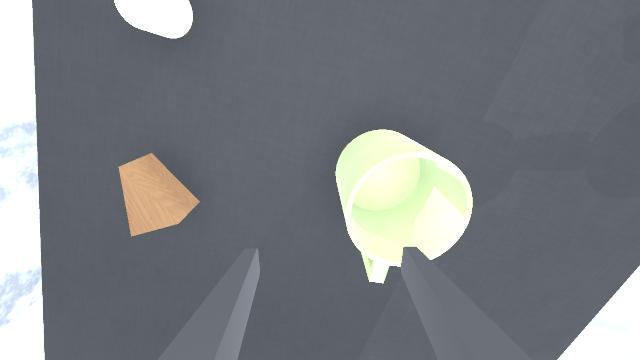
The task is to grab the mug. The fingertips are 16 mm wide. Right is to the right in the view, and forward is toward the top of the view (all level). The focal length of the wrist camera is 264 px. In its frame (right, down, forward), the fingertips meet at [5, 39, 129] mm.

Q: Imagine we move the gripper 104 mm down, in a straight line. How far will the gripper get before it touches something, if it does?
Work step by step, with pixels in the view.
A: Path of the gripper's tip: [330, 258] to [323, 183]
Height above the table: 135 mm to 31 mm
Nothing is in the way.
Answer: All the way

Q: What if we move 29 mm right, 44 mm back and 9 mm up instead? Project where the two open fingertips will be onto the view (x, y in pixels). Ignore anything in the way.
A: [318, 341] and [453, 338]

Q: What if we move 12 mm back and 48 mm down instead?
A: [274, 229] and [377, 228]

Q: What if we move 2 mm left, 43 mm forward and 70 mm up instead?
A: [153, 301] and [531, 296]
